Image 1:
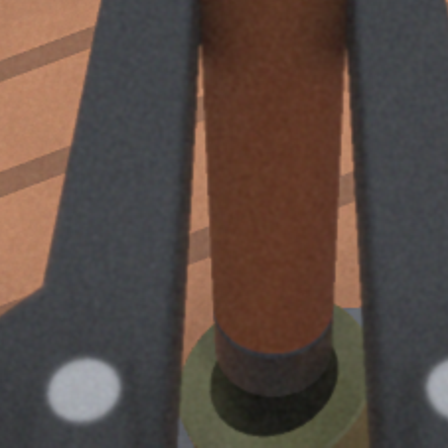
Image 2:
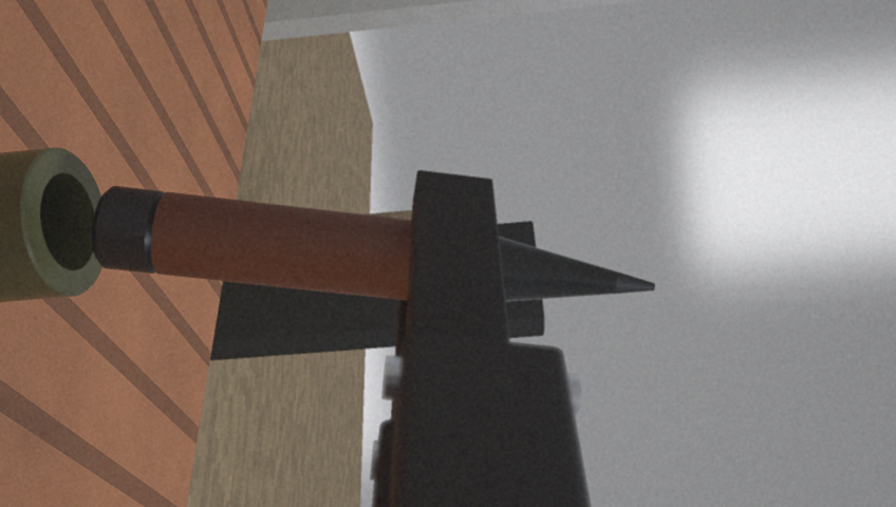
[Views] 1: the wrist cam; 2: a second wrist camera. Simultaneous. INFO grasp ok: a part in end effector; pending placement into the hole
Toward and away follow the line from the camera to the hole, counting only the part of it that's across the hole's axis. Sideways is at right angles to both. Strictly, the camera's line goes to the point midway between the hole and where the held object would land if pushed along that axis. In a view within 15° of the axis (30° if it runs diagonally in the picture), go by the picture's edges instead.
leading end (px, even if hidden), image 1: (273, 349)
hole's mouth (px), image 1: (273, 376)
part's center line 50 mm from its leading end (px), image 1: (273, 57)
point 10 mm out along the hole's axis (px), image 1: (253, 330)
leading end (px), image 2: (105, 226)
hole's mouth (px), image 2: (69, 222)
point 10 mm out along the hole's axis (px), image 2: (126, 216)
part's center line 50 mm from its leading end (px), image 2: (395, 258)
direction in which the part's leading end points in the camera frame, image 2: [-0.99, -0.11, -0.09]
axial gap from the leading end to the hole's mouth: 6 mm
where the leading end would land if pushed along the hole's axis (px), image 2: (73, 229)
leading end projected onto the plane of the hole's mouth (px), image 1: (284, 376)

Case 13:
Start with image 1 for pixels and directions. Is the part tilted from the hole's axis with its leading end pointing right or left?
left

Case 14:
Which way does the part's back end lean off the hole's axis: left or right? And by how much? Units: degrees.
right, 14 degrees

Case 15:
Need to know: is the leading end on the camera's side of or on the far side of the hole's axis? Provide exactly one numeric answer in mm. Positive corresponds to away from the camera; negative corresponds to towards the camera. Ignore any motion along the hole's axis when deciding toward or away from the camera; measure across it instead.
-1

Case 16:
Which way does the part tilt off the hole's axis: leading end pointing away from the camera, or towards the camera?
away

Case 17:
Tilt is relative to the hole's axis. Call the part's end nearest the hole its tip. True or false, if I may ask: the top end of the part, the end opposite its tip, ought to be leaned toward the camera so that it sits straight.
False

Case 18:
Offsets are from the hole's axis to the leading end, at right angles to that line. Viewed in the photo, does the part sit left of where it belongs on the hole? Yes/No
No

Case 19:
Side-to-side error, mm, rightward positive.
1 mm
